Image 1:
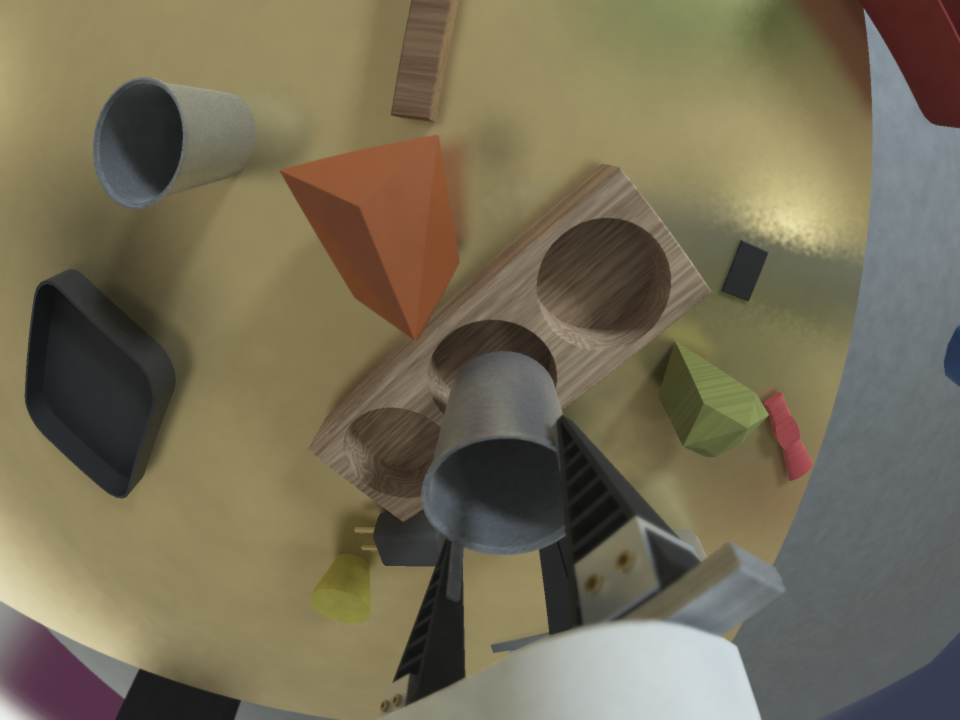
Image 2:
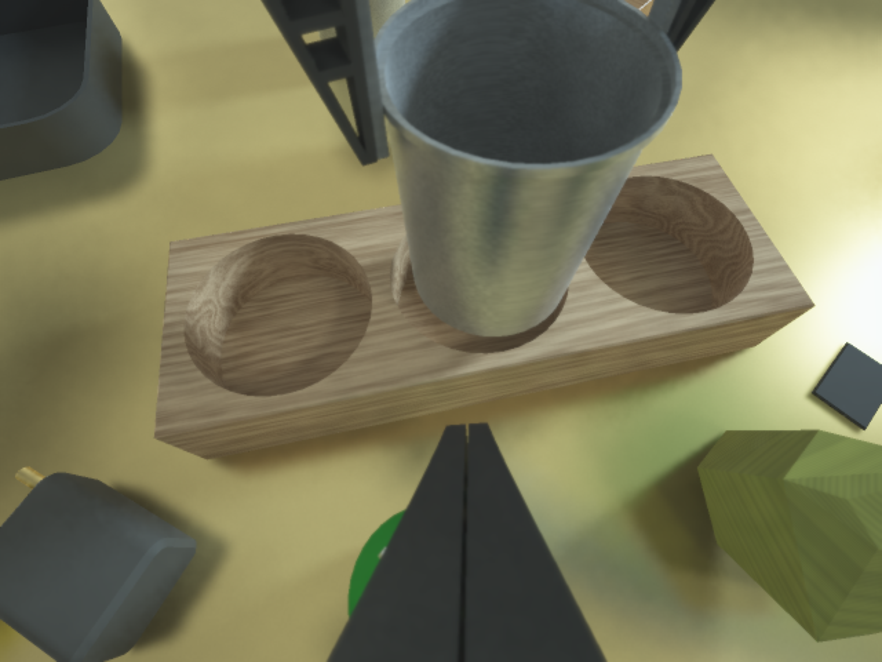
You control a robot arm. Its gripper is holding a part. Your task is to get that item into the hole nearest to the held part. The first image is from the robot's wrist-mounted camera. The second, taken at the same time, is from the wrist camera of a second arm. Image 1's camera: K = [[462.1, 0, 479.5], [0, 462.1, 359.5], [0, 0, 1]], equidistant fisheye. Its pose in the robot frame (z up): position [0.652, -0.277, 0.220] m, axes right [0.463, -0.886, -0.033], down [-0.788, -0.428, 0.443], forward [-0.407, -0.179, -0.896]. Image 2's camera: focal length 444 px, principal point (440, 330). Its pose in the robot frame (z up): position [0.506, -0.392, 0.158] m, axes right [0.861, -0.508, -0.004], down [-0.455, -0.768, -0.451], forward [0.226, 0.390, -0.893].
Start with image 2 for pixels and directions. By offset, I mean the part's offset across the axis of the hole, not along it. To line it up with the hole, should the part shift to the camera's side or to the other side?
the other side

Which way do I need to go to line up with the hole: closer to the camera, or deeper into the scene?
Deeper into the scene.
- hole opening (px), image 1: (492, 380)
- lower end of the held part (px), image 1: (503, 399)
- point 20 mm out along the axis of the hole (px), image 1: (491, 403)
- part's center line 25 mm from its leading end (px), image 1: (503, 431)
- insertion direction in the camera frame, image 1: [0.03, -0.44, 0.90]
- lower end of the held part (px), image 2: (489, 268)
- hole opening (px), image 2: (479, 271)
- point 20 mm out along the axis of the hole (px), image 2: (484, 233)
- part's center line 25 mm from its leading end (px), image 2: (498, 213)
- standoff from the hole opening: 10.5 mm
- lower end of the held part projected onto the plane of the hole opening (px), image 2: (486, 286)
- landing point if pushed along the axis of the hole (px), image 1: (502, 387)

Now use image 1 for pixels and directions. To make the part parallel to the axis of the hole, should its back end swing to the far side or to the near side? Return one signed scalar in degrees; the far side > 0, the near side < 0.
0
